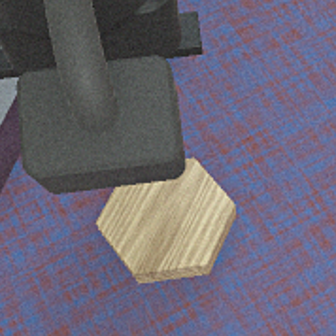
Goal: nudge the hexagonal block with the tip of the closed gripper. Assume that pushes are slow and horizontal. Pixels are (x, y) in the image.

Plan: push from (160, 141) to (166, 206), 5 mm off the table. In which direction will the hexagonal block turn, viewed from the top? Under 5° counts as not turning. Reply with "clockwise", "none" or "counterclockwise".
none
